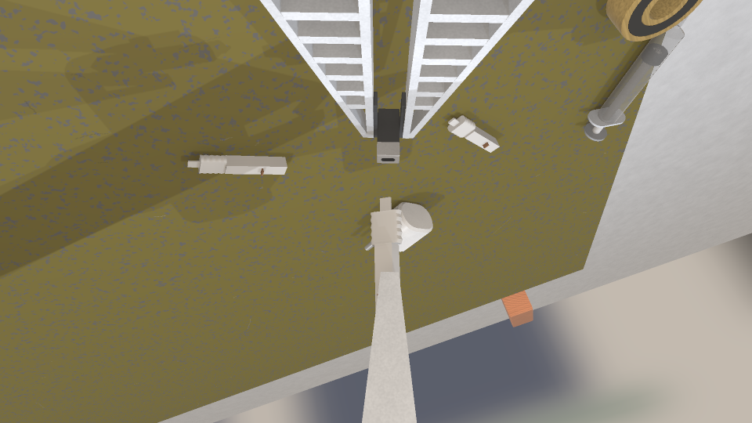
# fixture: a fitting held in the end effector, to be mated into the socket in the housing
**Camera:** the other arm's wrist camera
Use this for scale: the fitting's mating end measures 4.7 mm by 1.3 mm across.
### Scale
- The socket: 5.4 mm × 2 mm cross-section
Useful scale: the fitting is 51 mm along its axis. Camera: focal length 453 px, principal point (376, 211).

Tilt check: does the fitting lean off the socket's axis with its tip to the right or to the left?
left
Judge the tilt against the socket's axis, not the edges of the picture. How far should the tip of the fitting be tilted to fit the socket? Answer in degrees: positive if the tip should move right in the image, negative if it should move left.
+2°
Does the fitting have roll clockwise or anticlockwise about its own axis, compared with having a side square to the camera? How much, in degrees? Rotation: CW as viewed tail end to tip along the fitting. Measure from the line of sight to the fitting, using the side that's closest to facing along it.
Can't tell exactly from this view: somewhere between 7° anticlockwise and 43° anticlockwise. I'd look again from closer, or from another side.
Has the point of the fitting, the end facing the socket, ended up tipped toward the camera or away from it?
Toward the camera
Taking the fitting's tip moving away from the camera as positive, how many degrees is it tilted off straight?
-14°
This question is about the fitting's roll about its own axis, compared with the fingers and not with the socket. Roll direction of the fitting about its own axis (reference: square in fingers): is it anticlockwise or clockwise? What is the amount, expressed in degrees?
Unclear from this view: probably between 3° anticlockwise and 40° anticlockwise. I'd look again from closer, or from another side.
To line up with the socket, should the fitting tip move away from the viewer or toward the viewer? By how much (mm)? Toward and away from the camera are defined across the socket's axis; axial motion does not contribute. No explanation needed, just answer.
toward, 0.8 mm
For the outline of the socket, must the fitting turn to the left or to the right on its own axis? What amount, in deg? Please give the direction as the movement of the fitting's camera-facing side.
Hard to tell from this view: somewhere between 13° right and 49° right. I'd look again from closer, or from another side.
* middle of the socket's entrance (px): (388, 159)
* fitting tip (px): (385, 198)
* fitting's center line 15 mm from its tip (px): (386, 236)
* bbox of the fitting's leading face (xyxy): [379, 196, 391, 199]
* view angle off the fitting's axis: 75°
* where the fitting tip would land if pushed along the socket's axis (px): (385, 160)
